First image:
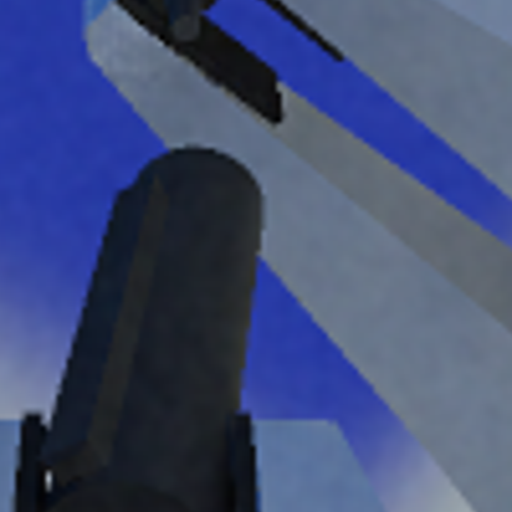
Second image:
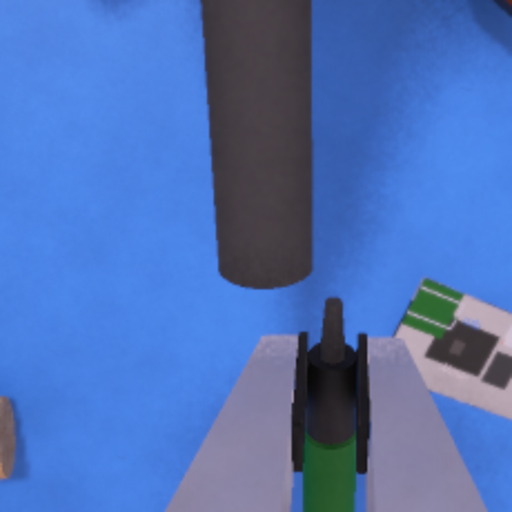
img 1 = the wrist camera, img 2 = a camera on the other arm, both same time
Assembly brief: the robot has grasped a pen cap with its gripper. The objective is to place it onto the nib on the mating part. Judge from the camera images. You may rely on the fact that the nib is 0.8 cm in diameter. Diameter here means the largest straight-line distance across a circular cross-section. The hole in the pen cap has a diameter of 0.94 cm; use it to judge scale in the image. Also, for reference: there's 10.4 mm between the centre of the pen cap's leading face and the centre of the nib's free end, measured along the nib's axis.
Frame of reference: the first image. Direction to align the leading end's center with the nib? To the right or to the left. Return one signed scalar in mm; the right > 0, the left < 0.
-0.1
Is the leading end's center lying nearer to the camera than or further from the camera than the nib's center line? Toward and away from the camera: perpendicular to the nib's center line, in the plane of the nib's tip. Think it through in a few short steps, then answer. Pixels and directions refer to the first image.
The first image: leading end at x=196, y=207, nib at x=185, y=29
The second image: leading end at x=266, y=269, nib at x=333, y=301
Let g be the gap along the axis, d the offset away from the first image's camera, and s the offset to the right in the first image
s ≈ 0.1 mm
In the first image it looks 15.3 mm out along the axis: 0.43 g + 0.9 d = 15.3
In the second image it looks 3.8 mm out along the axis: 0.82 g - 0.4 d - 0.41 s = 3.8
Solving: g = 10.5 mm, d = 12.0 mm
Answer: Further
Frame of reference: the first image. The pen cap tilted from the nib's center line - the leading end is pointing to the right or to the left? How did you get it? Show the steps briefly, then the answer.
Leading end at x=196, y=207
30 mm back along its center line: x=159, y=389
If it were straight, that would be at x=208, y=418
The difference has a component of 47.1 px to the left
At about 13.78 px/mm, that's 47.1 / 13.78 = 3.4 mm
Its back end leans asin(3.4 / 30) = 7° that way, so its leading end points to the right
Answer: Right
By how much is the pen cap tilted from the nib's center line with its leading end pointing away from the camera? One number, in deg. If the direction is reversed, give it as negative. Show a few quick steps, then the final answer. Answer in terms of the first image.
Leading end at x=196, y=207
30 mm back along its center line: x=159, y=389
If it were straight, that would be at x=208, y=418
The difference has a component of 28.7 px nearer to the camera
At about 11.01 px/mm, that's 28.7 / 11.01 = 2.6 mm
Its back end leans asin(2.6 / 30) = 5° that way, so its leading end points further from the camera
Answer: +5
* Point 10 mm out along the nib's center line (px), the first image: x=188, y=81
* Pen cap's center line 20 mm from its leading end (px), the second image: x=260, y=110
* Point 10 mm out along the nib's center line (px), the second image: x=335, y=240
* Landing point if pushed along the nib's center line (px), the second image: x=268, y=335
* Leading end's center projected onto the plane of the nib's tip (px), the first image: x=193, y=148
